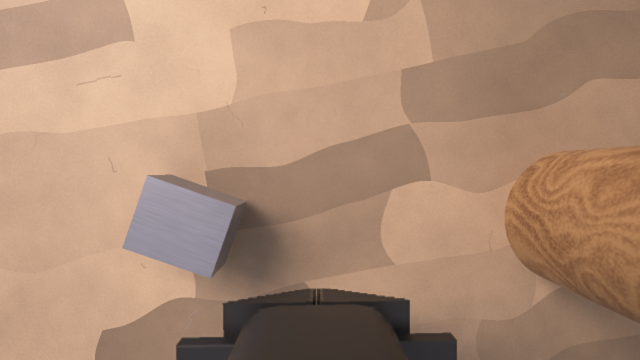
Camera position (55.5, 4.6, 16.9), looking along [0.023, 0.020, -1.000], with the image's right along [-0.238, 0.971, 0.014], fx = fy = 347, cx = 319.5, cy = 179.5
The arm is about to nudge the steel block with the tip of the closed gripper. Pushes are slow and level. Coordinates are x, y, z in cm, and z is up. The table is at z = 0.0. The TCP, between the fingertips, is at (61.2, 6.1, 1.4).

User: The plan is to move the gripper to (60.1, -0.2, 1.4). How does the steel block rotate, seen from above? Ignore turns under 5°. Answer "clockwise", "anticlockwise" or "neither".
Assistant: clockwise

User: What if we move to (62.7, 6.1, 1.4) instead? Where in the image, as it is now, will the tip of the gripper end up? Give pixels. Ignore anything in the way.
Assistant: (308, 330)

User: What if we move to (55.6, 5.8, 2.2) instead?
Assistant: (340, 178)
